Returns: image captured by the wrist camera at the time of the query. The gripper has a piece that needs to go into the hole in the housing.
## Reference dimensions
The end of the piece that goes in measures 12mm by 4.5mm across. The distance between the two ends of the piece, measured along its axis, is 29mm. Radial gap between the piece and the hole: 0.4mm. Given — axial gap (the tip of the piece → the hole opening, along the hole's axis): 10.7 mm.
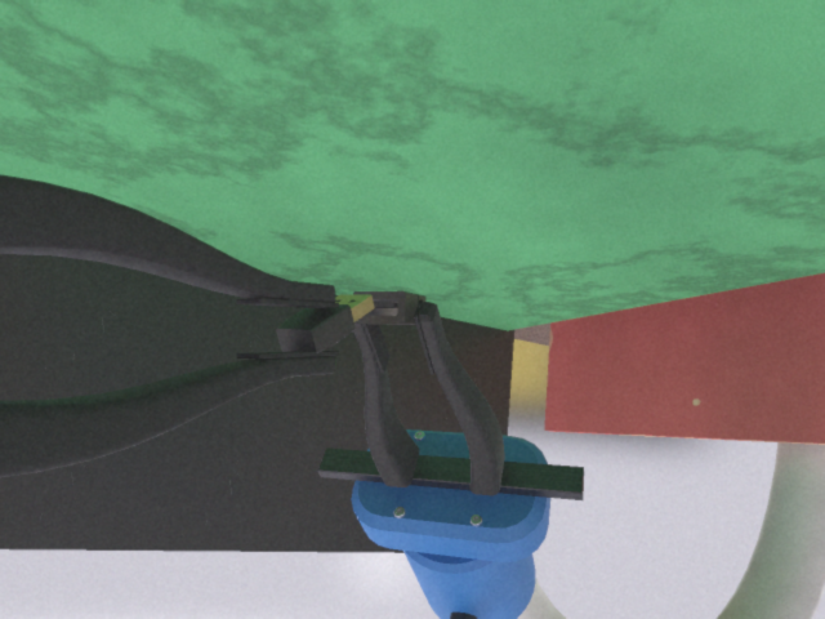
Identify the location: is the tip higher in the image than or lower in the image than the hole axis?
Higher
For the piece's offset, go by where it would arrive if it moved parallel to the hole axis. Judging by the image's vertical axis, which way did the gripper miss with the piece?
Up
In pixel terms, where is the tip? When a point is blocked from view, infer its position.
(357, 301)
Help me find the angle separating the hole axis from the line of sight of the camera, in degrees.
21.4°
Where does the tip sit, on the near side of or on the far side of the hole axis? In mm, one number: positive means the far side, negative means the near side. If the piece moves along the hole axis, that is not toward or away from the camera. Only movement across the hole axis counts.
+3.0
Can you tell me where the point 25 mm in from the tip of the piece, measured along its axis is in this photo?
(306, 334)
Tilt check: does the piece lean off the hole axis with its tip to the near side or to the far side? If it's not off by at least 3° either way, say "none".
Near side
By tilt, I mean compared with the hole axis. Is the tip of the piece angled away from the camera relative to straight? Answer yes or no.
no
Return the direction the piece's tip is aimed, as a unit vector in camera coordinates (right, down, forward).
[0.48, -0.39, 0.78]
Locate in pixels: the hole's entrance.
(378, 307)
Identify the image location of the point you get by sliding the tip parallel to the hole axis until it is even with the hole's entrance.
(370, 302)
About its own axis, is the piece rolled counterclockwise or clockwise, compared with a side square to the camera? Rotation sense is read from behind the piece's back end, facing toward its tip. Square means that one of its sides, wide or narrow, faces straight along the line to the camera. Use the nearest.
Clockwise
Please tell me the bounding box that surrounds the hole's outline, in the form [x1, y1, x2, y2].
[360, 299, 397, 315]
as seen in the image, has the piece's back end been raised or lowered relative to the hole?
it's been lowered.
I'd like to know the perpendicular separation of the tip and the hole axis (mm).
3.2 mm
